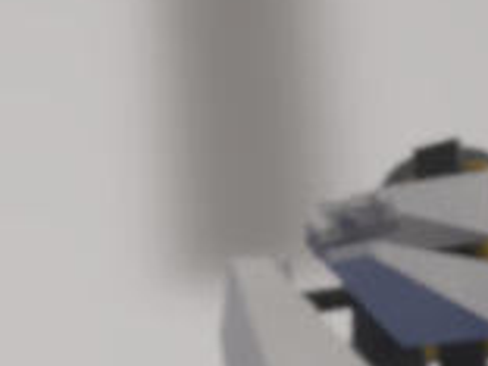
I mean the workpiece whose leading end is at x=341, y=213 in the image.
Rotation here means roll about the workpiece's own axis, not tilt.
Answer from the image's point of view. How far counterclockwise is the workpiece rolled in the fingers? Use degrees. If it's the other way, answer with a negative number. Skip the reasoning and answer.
17
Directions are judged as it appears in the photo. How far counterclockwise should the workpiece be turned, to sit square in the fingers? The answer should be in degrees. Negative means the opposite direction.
-17
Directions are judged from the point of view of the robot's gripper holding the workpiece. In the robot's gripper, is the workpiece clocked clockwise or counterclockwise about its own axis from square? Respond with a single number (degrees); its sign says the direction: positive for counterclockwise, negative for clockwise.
-17
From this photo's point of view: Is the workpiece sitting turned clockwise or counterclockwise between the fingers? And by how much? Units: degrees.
17° counterclockwise
